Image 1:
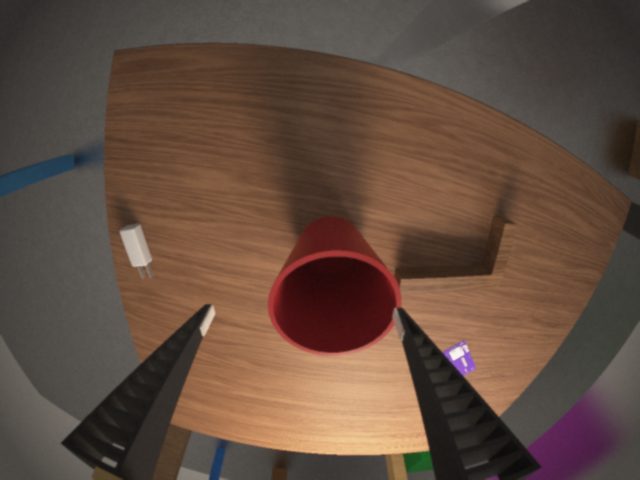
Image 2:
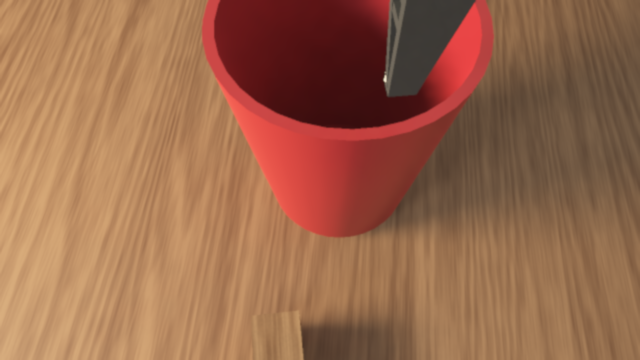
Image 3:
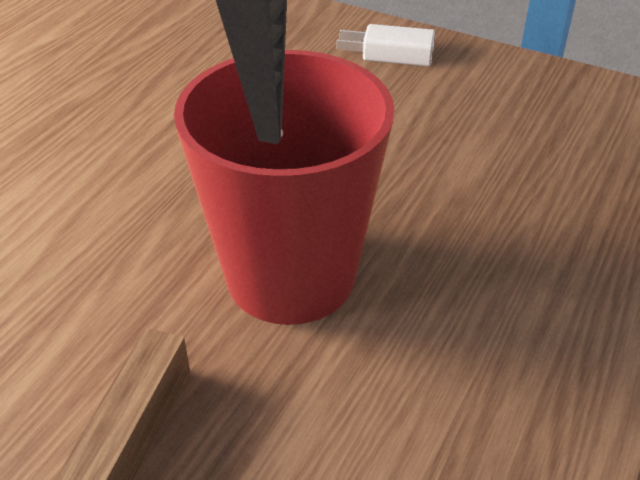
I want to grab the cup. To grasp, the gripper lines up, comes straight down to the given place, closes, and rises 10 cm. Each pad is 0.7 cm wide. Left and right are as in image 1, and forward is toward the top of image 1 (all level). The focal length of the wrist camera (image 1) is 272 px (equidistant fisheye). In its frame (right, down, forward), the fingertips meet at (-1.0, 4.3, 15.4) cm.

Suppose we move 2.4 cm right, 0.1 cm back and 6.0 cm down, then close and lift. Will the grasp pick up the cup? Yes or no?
Yes

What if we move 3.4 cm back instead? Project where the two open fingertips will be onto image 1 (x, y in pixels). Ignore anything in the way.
(225, 347) and (385, 351)

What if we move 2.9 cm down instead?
(227, 283) and (383, 285)
